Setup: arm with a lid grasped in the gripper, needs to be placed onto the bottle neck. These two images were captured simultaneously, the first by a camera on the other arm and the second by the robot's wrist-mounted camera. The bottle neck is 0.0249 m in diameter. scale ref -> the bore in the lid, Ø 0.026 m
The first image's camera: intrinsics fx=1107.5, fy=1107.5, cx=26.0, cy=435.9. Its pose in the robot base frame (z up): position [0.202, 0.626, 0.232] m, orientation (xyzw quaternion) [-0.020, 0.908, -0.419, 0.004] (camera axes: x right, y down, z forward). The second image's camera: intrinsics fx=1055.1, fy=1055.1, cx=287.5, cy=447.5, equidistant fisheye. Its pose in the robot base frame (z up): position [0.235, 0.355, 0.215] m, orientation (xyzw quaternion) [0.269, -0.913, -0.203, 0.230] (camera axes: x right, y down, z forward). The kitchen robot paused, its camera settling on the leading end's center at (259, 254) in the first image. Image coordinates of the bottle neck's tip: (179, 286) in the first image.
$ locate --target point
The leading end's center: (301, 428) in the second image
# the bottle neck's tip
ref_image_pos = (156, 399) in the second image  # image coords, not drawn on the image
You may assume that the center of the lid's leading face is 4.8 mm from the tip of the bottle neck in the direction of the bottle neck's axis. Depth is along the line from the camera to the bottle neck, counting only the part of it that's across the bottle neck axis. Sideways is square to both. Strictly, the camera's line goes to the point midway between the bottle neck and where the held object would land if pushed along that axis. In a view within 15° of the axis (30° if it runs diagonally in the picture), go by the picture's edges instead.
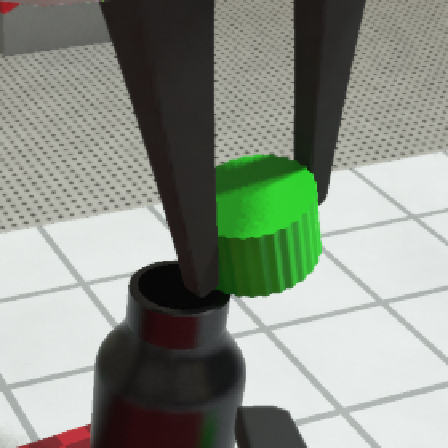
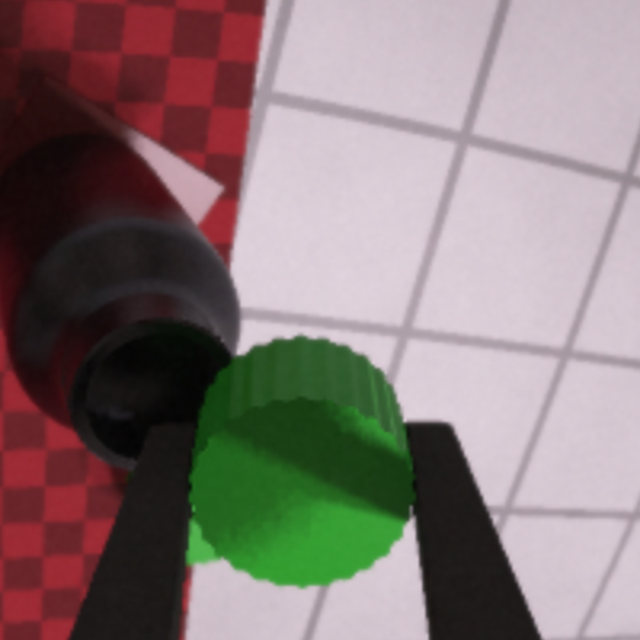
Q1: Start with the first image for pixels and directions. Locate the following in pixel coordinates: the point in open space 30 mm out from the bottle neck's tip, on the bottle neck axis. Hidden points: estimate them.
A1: (193, 172)
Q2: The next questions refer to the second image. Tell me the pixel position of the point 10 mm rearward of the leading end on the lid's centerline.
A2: (301, 463)
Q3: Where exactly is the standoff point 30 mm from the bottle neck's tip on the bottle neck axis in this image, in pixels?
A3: (208, 515)
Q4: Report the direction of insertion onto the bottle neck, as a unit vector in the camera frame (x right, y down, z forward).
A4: [-0.31, -0.49, 0.81]
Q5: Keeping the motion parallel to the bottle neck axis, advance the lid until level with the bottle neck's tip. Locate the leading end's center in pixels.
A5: (290, 412)
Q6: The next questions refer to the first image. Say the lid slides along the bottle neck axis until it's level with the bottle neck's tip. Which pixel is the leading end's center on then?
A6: (256, 271)
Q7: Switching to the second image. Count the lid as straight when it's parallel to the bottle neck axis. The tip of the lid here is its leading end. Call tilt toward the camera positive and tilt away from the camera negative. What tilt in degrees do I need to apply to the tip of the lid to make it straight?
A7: +9°
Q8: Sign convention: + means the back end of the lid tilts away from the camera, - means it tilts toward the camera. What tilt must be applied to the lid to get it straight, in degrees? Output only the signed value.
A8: +9
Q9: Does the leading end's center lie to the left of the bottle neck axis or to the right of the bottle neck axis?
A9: right
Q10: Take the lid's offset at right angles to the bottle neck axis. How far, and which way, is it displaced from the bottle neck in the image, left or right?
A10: 16 mm right
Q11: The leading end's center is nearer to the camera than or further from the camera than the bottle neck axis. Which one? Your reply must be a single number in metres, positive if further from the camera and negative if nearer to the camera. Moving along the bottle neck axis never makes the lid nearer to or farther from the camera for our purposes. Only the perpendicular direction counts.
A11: +0.013
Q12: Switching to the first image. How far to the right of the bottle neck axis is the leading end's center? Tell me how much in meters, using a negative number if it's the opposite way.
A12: +0.018
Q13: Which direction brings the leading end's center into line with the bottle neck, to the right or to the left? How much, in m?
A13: 0.018 m left
